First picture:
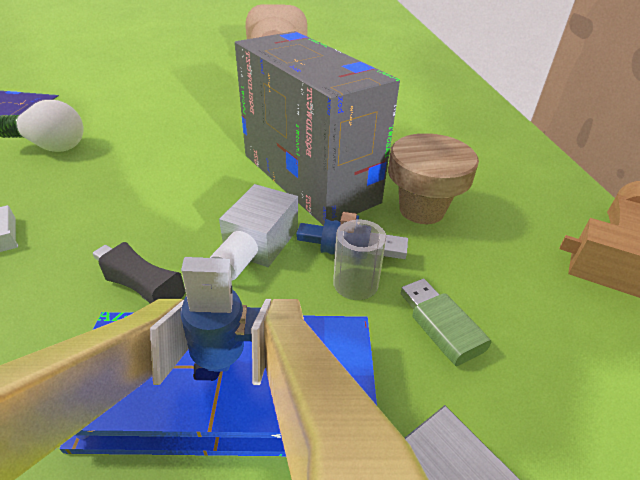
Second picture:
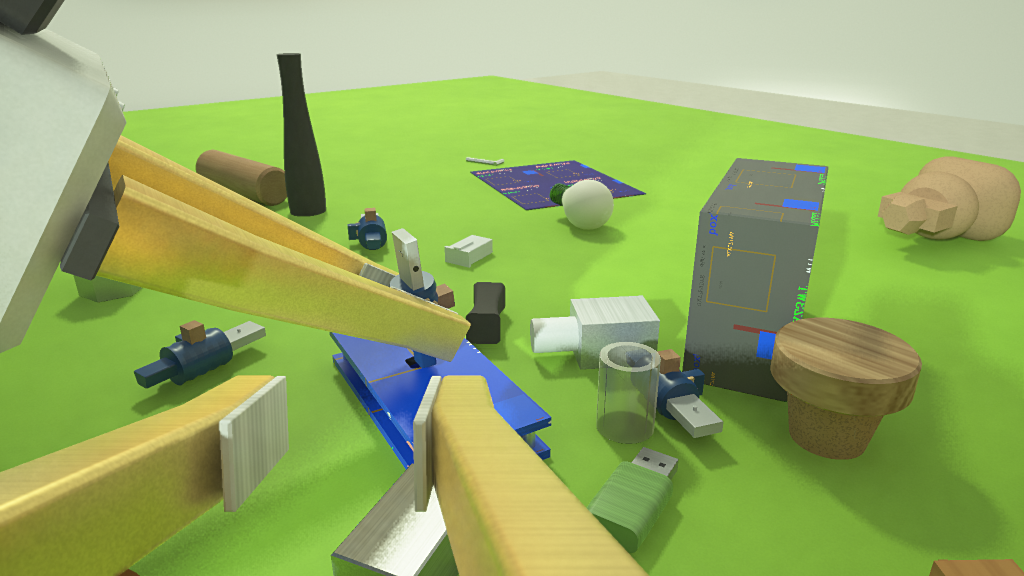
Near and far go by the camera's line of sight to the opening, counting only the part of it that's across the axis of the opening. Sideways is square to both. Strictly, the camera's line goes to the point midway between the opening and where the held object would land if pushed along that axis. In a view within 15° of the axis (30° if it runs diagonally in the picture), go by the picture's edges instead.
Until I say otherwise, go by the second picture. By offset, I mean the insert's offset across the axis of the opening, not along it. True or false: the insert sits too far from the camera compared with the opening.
False

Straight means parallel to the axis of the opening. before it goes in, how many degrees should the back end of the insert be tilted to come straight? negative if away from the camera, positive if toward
-7°

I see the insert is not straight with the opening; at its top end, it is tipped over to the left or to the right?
It is tipped to the left.

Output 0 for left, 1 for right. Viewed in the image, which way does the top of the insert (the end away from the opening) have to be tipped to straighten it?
1

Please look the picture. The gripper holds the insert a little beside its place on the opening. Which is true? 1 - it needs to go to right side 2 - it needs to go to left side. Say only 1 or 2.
2

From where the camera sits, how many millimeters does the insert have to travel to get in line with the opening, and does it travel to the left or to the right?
3.2 mm, to the left

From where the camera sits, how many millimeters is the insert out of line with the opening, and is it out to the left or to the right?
3.2 mm, to the right
